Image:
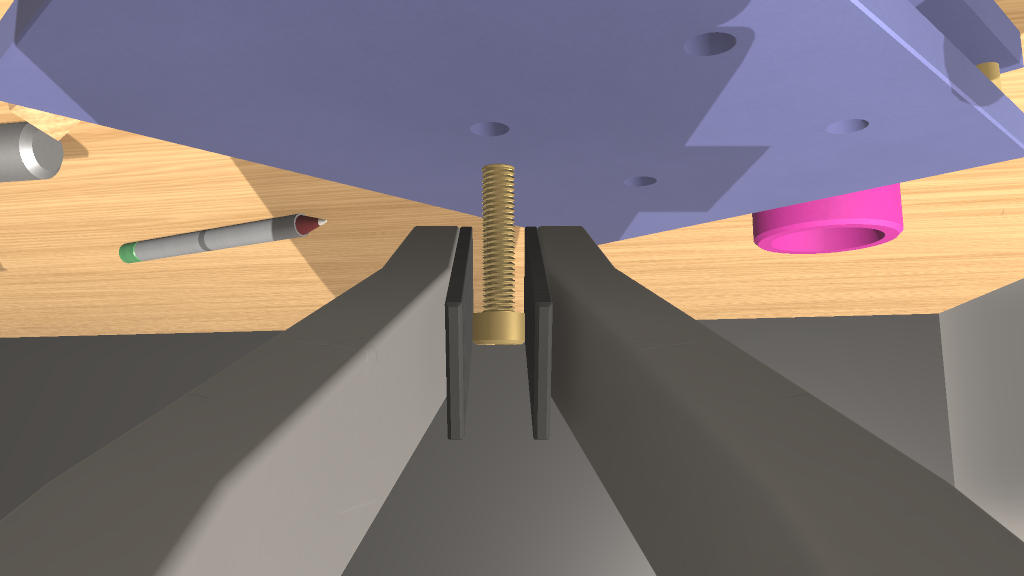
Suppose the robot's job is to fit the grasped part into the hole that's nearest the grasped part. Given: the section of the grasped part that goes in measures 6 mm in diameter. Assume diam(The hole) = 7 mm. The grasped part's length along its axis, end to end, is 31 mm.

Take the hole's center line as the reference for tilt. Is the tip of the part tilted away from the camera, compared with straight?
No
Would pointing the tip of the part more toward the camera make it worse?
Yes
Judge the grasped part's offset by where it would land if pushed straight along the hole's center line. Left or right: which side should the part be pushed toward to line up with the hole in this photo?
left
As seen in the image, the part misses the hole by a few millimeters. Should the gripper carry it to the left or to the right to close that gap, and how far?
To the left, 1.5 mm
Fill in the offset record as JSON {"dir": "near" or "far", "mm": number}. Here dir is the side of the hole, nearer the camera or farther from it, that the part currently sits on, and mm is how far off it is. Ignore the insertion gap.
{"dir": "far", "mm": 2.1}
